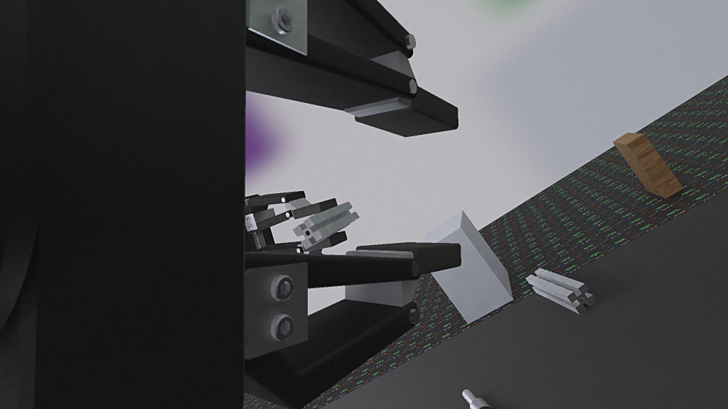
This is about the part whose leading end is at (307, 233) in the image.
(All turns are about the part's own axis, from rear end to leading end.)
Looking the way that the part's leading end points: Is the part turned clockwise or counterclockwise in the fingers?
Clockwise
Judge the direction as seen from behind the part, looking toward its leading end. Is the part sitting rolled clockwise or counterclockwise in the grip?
Clockwise
